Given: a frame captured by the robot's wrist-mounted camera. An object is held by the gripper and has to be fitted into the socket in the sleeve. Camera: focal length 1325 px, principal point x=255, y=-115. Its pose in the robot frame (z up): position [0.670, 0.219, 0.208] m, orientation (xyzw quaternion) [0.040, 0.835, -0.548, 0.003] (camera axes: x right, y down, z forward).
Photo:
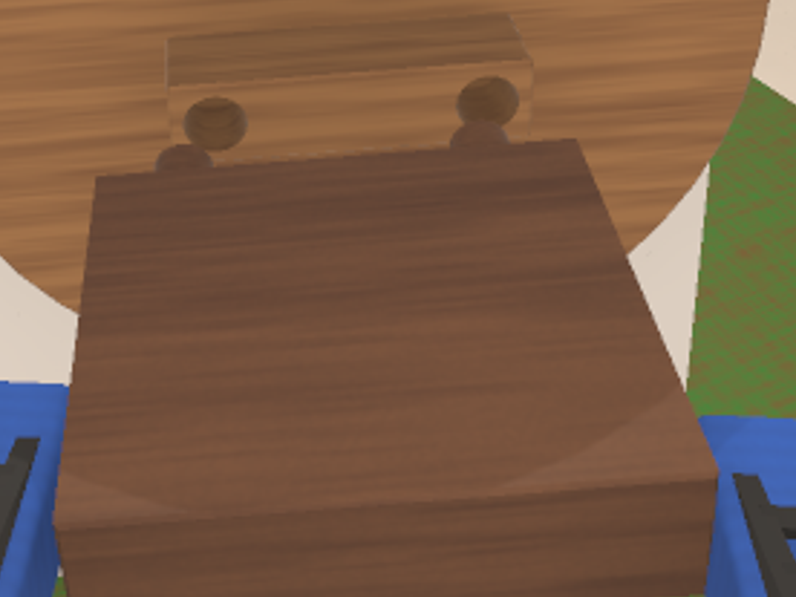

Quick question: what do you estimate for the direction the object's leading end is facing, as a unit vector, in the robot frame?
[-0.03, -1.00, 0.02]

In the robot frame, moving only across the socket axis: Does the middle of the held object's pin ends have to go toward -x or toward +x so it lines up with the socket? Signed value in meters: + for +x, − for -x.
-0.0040

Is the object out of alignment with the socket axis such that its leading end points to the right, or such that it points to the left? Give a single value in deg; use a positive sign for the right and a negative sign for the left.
+2

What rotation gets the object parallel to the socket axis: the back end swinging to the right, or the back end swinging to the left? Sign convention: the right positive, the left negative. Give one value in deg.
+2

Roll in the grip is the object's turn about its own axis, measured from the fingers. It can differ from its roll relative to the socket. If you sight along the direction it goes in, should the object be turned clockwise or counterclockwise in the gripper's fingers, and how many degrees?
Clockwise, 2 degrees

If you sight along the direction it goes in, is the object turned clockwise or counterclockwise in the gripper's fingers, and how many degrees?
Counterclockwise, 2 degrees

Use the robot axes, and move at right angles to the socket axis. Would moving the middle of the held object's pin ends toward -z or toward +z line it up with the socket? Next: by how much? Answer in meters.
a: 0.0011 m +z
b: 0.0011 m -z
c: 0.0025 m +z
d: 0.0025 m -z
d

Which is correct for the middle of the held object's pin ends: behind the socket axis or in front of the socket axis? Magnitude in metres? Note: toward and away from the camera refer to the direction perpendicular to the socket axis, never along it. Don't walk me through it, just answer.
in front, 0.0031 m

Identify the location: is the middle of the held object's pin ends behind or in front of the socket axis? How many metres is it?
in front, 0.0031 m

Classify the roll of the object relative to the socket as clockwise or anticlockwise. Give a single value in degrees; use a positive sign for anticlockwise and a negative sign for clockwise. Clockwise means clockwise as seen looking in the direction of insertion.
+1

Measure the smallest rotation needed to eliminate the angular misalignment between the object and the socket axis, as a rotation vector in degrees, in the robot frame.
[1, 0, 2]

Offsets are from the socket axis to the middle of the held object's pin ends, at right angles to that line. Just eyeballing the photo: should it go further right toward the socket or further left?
It should go further right.

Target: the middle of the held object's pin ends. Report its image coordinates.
x=331, y=153

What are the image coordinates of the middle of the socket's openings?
x=352, y=114

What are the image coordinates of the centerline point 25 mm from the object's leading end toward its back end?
x=352, y=302

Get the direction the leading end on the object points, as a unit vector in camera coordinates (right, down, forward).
[-0.03, -0.41, 0.91]

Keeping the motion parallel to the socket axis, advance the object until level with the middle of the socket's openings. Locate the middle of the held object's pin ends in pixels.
x=320, y=99
